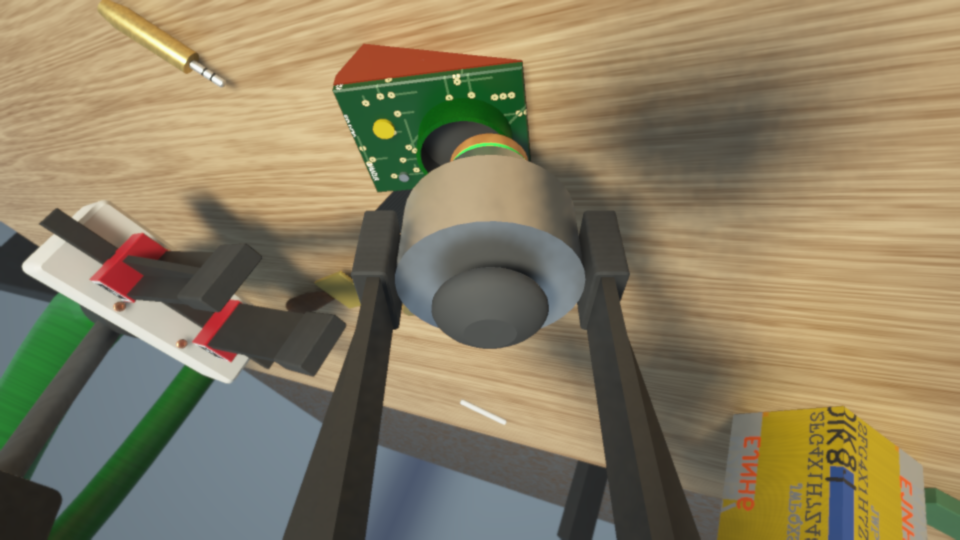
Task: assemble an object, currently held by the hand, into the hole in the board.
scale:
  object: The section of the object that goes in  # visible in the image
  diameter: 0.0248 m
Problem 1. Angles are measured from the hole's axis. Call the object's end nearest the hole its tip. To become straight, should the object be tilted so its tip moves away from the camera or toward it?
It should be tilted so its tip moves toward the camera.

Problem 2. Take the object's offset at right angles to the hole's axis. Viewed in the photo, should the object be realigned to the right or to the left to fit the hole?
Left
